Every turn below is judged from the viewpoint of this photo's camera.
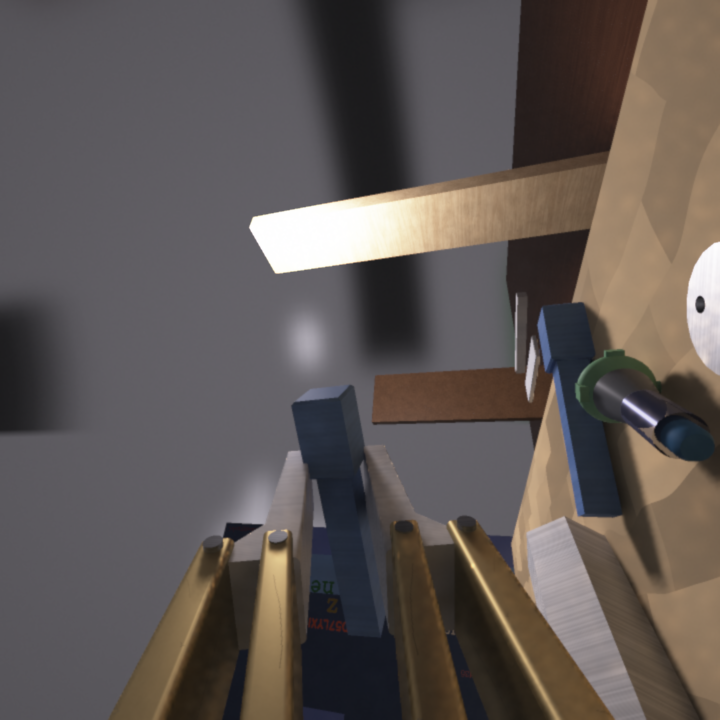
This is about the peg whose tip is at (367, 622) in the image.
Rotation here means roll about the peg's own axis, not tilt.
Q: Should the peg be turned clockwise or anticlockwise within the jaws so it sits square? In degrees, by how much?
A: 18° anticlockwise
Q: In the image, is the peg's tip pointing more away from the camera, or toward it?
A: away
